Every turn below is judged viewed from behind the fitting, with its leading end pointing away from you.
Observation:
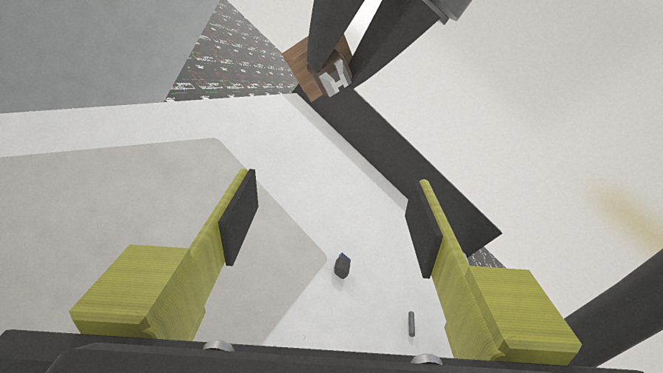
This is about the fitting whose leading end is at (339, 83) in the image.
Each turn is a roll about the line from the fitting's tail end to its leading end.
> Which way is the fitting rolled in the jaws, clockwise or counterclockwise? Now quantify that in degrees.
counterclockwise, 31°
